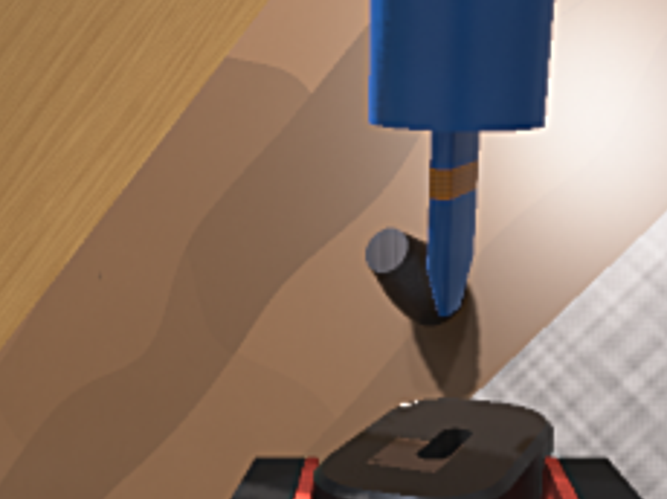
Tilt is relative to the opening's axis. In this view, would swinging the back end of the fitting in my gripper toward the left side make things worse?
No

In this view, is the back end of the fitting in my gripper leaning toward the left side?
No

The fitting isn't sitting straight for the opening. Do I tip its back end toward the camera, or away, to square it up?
Away
